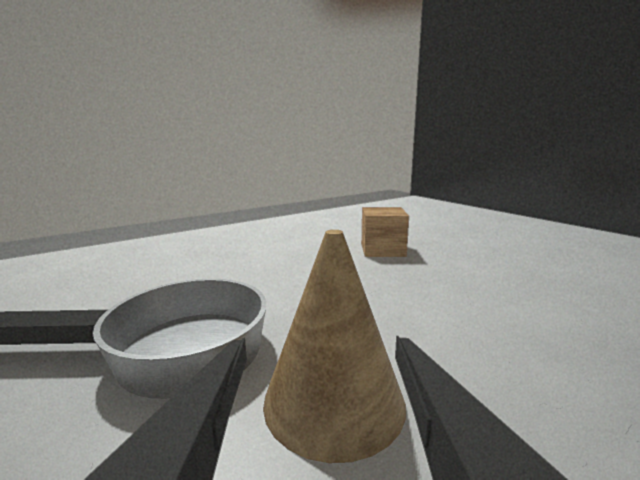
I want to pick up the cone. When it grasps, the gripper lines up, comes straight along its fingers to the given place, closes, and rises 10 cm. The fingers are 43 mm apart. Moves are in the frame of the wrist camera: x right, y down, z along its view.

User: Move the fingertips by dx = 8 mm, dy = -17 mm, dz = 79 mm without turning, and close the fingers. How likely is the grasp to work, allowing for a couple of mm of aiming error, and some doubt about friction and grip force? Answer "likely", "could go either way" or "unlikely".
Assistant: could go either way

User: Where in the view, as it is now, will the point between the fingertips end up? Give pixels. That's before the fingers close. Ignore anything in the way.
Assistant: [335, 267]

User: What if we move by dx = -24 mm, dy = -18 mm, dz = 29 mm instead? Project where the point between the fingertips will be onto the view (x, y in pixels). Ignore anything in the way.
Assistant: [256, 274]

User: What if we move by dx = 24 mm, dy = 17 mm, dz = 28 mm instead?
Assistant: [387, 370]
